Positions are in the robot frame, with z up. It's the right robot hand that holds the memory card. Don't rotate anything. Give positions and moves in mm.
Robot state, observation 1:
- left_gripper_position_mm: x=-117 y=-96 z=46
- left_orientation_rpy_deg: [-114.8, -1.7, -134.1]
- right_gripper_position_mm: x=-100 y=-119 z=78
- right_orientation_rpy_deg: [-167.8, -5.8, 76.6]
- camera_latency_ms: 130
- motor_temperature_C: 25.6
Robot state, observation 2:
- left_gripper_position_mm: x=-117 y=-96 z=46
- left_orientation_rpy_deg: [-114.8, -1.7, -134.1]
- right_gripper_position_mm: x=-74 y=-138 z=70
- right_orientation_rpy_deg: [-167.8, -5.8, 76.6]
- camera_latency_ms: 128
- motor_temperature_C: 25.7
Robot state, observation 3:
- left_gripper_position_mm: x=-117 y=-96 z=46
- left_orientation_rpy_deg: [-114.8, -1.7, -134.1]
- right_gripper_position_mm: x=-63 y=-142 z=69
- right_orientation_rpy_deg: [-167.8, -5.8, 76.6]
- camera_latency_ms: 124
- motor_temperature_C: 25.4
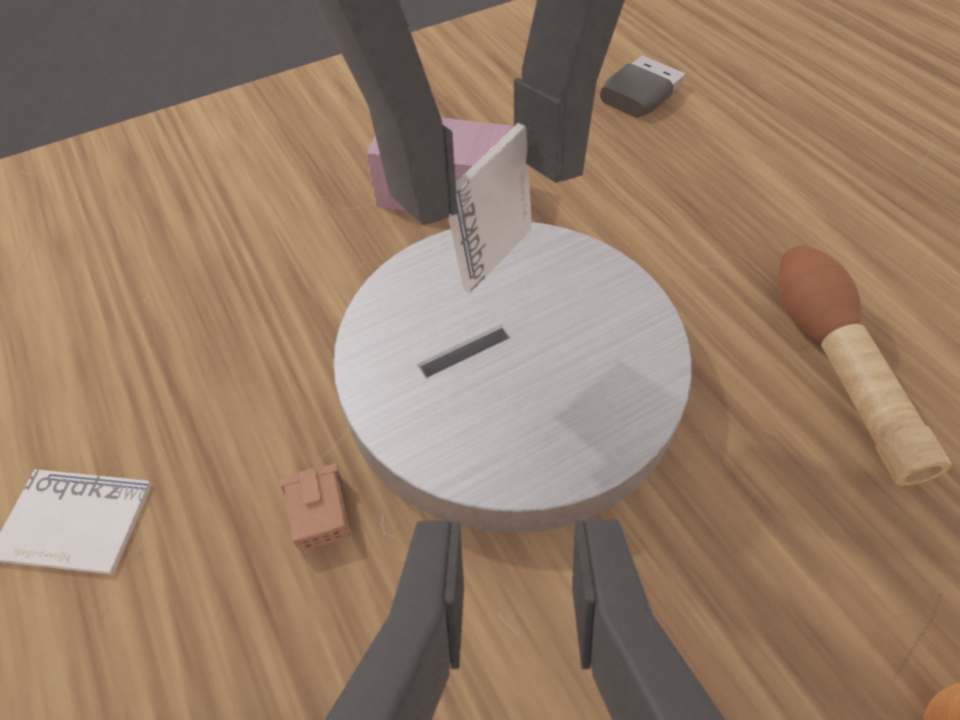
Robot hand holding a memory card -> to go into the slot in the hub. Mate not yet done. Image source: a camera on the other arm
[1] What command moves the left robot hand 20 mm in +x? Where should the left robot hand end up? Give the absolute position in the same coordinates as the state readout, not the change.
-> x=-97 y=-96 z=46

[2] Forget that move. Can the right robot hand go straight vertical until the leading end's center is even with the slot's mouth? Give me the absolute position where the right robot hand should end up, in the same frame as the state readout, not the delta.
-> x=-63 y=-142 z=39
